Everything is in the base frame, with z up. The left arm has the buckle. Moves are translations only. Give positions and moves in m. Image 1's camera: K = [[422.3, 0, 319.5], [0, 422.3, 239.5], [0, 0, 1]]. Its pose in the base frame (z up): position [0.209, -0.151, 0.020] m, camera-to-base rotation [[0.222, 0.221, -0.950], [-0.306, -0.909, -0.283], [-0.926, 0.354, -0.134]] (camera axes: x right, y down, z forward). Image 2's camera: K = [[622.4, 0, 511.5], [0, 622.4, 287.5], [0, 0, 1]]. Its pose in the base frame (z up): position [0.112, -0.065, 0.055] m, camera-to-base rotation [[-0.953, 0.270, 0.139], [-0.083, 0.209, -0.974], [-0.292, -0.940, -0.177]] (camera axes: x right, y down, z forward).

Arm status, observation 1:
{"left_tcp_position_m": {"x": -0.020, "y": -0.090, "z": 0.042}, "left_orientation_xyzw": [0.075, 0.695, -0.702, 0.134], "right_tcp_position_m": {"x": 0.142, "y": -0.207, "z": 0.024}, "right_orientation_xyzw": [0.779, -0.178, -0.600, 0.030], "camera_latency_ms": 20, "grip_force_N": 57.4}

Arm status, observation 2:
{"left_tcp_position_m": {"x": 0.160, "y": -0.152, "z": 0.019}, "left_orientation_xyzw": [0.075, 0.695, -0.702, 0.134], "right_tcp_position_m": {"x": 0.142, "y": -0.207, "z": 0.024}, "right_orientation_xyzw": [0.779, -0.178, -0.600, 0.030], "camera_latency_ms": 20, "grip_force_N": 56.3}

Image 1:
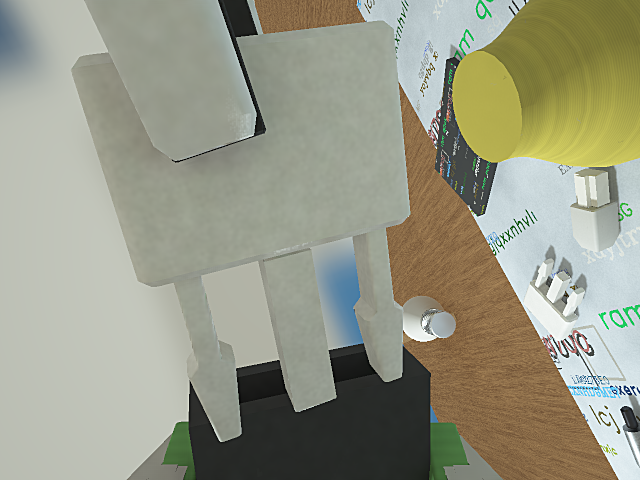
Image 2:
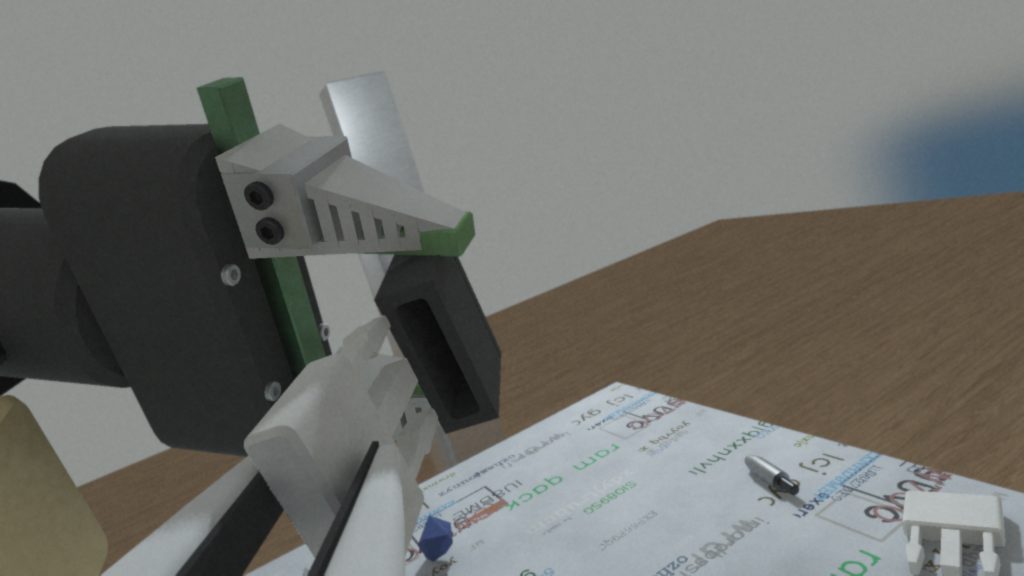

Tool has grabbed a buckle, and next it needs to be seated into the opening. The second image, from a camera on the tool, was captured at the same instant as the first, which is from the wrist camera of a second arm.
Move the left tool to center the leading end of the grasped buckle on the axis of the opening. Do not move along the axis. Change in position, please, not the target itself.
{"x": -0.008, "y": 0.000, "z": -0.001}

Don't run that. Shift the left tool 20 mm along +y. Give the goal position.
{"x": 0.160, "y": -0.132, "z": 0.019}

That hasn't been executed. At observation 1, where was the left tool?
{"x": -0.020, "y": -0.090, "z": 0.042}

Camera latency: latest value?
20 ms
